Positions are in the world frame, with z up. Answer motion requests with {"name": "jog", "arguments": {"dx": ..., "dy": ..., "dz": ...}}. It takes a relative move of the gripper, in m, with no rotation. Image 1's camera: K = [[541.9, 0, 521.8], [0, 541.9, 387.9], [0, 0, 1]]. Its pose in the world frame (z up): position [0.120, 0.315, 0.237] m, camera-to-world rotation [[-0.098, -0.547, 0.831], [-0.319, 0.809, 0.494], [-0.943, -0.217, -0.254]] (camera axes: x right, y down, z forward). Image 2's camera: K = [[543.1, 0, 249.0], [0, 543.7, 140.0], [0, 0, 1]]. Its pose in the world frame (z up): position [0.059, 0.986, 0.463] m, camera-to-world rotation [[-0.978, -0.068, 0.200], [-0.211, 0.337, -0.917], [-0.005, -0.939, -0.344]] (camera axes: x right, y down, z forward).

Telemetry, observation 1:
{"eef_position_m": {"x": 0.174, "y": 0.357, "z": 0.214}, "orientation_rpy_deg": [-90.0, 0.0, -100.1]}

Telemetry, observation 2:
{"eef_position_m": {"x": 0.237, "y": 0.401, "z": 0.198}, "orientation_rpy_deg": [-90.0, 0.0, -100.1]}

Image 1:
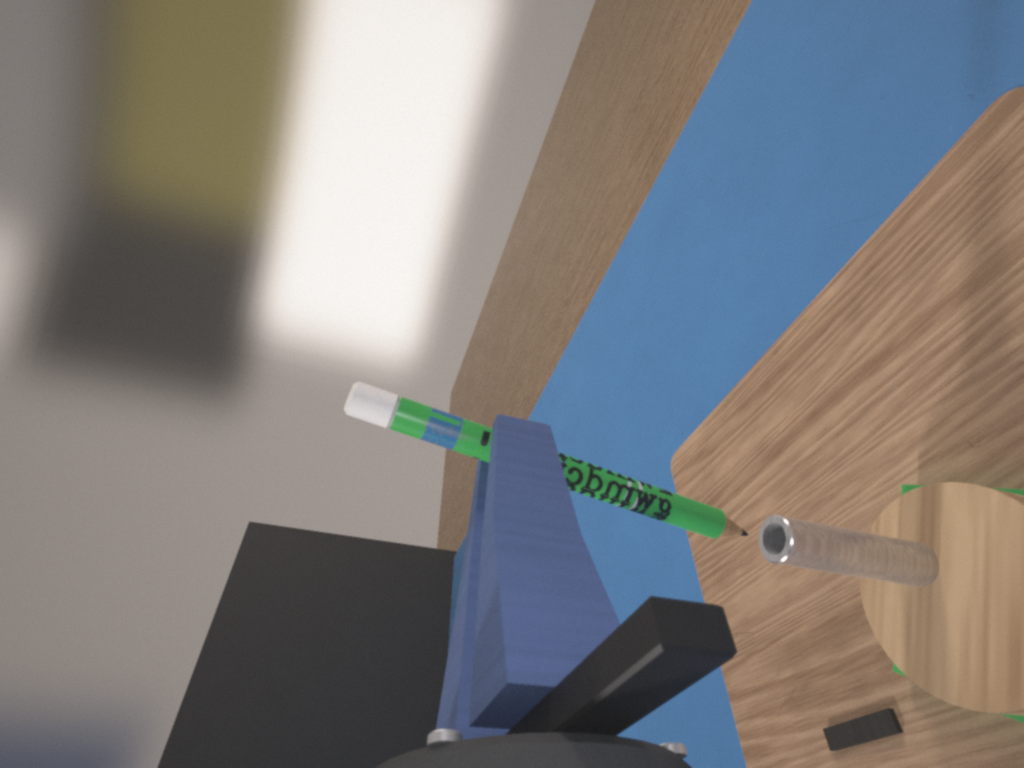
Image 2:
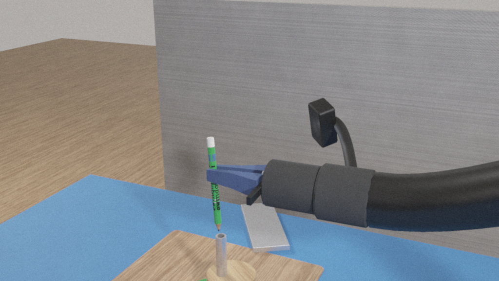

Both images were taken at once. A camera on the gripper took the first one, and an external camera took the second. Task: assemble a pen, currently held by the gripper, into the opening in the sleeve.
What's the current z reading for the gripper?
0.198 m
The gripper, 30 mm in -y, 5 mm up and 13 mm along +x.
{"name": "jog", "arguments": {"dx": 0.013, "dy": -0.030, "dz": 0.005}}
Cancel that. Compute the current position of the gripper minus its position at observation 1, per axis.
{"x": 0.063, "y": 0.044, "z": -0.016}
